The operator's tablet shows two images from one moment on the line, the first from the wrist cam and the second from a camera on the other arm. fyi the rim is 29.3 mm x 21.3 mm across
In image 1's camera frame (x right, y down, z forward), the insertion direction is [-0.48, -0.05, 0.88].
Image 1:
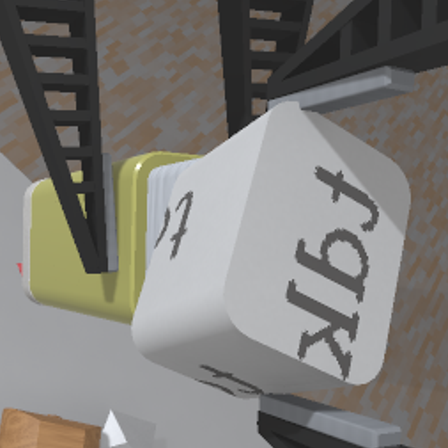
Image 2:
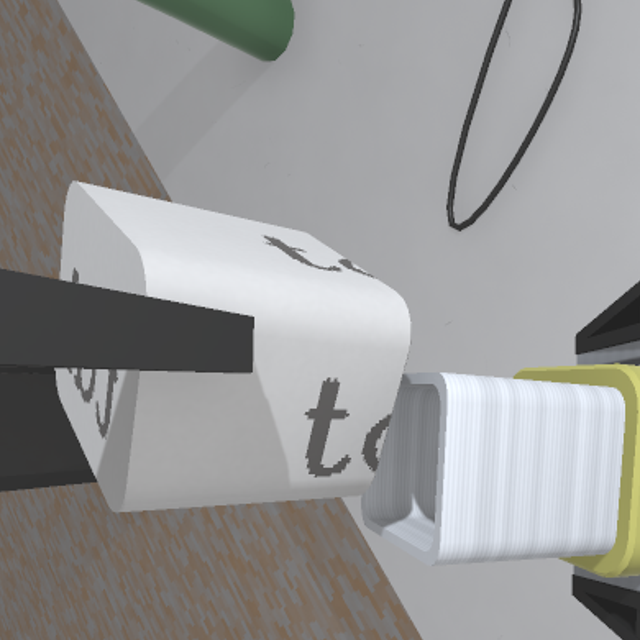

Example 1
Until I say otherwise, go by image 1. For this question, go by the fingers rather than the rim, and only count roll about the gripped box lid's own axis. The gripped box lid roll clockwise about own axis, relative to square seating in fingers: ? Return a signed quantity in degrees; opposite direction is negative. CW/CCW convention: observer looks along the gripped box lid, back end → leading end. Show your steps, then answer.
Across its leading end, its midline runs from (195, 380) to (245, 191)
Square in the fingers, that would run from (233, 386) to (210, 180)
So it's rolled about 24° clockwise
So: 24
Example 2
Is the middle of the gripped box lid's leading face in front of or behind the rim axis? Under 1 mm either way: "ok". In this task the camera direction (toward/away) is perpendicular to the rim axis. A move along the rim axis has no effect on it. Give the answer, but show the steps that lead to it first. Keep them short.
Image 1: leading end at (221, 281), rim at (259, 242)
Image 2: leading end at (327, 358), rim at (397, 459)
Let g be the gap along the axis, d the offset away from image 1's camera, and s the offset downward in image 1
s ≈ 6.6 mm
In image 1 it looks -6.0 mm out along the axis: 0.56 g + 0.83 d - 0.04 s = -6.0
In image 2 it looks 8.8 mm out along the axis: 0.94 g + 0.03 d + 0.33 s = 8.8
Solving: g = 7.4 mm, d = -11.9 mm
So: In front
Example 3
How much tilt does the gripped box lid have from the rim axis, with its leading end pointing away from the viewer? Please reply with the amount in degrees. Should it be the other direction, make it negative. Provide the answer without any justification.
-1
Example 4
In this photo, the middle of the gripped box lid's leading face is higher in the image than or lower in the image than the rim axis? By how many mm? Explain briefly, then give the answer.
Leading end at (221, 281), rim at (259, 242)
Gap along the axis ≈ 7.4 mm
Pushed straight on, it lands at (198, 279)
Its miss has a component of 39.2 px toward the bottom of the picture
Scale that way ≈ 5.91 px/mm
Offset = 39.2 / 5.91 = 6.6 mm
So: Lower, 6.6 mm
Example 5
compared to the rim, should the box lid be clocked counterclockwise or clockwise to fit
counterclockwise
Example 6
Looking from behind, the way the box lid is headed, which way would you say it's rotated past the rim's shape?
Clockwise.
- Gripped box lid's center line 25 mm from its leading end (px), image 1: (323, 240)
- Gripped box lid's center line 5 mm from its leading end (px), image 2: (289, 354)
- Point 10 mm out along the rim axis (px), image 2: (315, 458)
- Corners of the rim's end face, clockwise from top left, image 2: (366, 375), (449, 371), (438, 572), (360, 523)
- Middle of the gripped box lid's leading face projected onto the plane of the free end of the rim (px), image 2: (385, 363)
